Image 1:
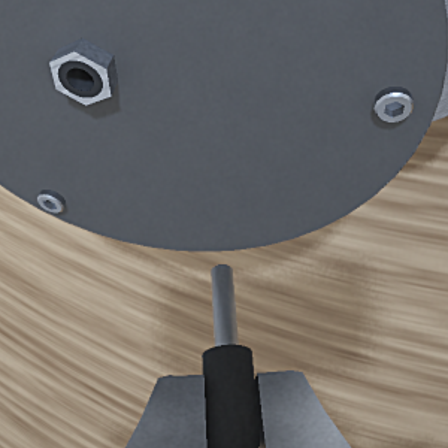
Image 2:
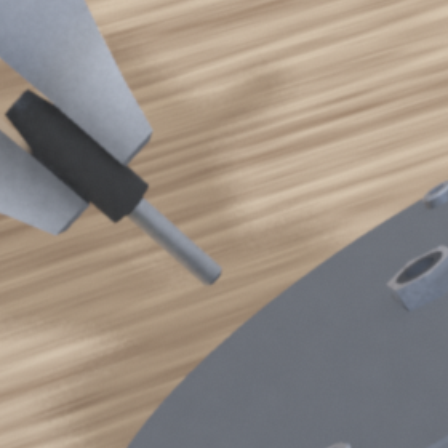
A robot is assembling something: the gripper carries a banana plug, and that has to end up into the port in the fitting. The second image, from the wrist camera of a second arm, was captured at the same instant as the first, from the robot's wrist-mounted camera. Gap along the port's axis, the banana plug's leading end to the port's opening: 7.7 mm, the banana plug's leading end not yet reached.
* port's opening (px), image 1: (80, 79)
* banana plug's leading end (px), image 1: (221, 268)
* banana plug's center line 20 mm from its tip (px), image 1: (227, 364)
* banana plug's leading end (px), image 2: (215, 278)
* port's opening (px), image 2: (419, 267)
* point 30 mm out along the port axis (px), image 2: (300, 85)
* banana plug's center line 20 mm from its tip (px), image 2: (121, 195)
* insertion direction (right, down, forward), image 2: [0.54, 0.80, 0.27]
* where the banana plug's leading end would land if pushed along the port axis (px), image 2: (242, 317)
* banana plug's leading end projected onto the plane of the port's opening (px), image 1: (228, 234)
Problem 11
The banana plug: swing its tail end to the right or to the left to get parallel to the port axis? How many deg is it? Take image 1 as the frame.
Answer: left, 12 degrees
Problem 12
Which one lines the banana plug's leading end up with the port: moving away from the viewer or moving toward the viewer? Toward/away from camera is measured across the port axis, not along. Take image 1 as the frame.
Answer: toward
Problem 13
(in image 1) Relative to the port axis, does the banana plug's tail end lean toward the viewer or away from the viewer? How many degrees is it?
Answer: toward, 6 degrees
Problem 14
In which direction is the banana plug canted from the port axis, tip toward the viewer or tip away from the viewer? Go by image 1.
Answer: away
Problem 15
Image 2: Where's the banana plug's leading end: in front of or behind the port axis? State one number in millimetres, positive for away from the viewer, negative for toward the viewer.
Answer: 34.7
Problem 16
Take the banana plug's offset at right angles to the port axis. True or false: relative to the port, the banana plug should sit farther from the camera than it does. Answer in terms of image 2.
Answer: False
